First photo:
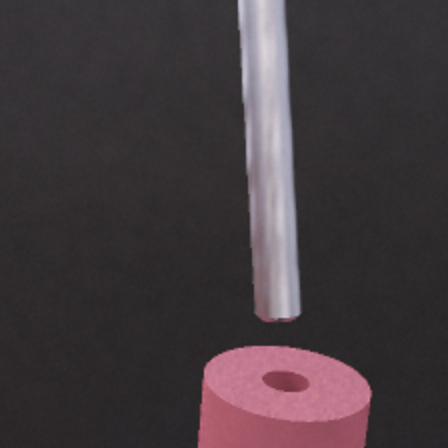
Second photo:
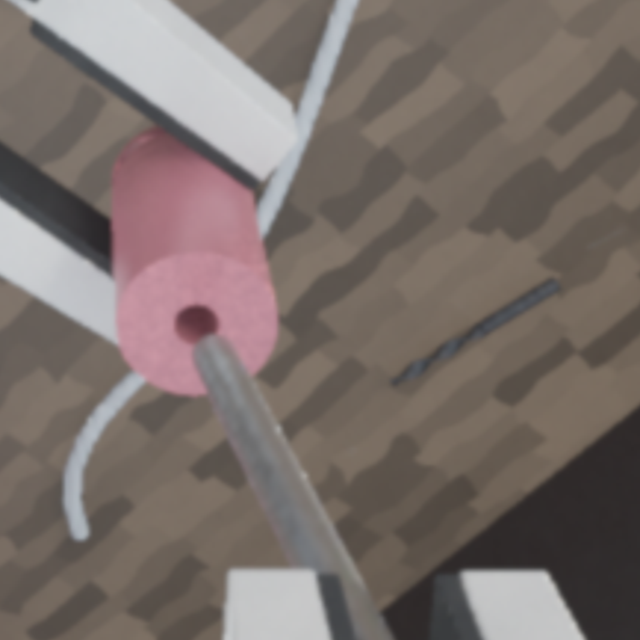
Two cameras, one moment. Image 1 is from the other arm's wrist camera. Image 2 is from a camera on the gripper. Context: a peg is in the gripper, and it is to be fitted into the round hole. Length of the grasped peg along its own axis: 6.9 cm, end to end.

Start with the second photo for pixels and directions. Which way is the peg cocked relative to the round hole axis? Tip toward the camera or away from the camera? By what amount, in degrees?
Toward, 2.4°
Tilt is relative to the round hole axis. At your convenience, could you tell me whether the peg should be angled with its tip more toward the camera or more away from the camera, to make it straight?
Away
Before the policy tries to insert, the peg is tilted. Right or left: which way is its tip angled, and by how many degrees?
Left, 11.2 degrees
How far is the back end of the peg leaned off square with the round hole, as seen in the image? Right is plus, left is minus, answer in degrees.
11.2°
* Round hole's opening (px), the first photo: (286, 381)
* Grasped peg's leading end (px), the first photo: (278, 318)
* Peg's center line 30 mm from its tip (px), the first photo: (263, 37)
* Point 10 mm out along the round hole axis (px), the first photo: (294, 296)
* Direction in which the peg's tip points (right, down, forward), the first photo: [0.08, 0.99, 0.14]
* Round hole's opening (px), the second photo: (196, 324)
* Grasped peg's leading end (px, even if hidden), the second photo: (212, 351)
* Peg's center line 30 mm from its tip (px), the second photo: (300, 524)
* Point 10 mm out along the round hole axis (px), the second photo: (202, 372)
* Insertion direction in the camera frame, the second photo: [0.06, -0.36, 0.93]
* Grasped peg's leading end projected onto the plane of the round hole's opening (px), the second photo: (207, 317)
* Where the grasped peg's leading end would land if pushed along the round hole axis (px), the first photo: (272, 379)
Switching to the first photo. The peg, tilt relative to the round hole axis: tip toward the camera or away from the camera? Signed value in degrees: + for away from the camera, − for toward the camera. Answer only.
-8.0
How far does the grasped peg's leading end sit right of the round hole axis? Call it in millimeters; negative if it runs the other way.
-1
